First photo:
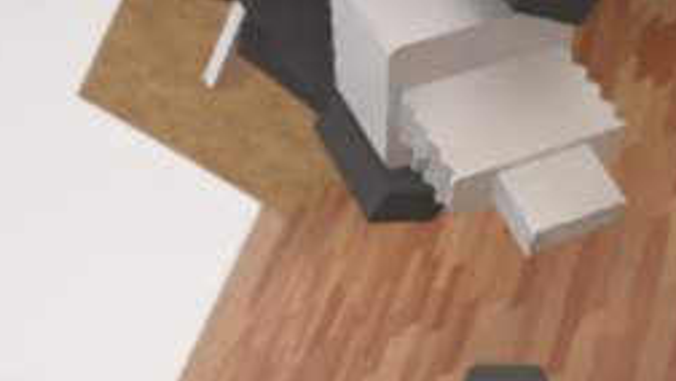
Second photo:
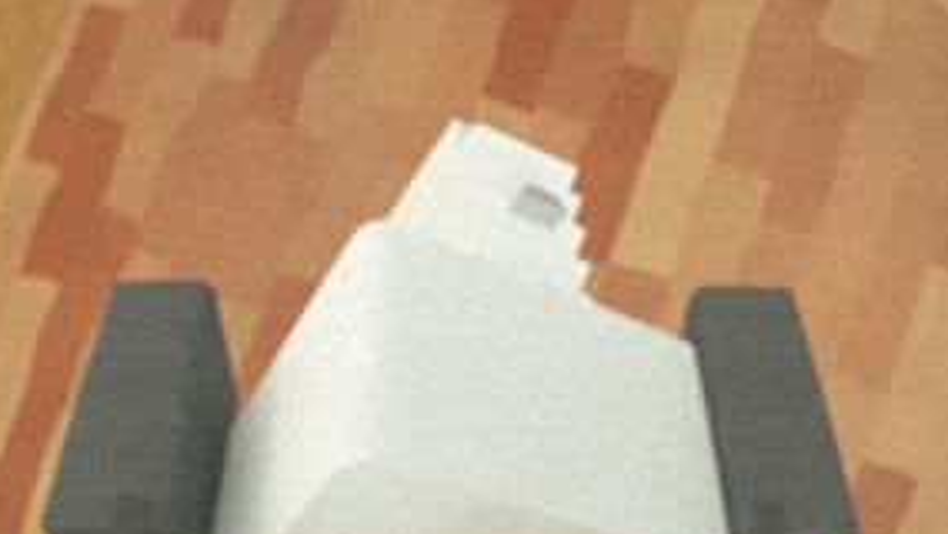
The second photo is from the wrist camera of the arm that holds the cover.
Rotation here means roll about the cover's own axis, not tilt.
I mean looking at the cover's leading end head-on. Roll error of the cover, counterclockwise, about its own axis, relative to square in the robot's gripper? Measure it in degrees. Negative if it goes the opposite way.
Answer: +28

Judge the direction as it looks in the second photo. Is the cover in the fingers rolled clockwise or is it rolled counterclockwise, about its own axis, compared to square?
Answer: clockwise

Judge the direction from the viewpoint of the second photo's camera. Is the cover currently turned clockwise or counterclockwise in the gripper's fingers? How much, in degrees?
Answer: 28° clockwise
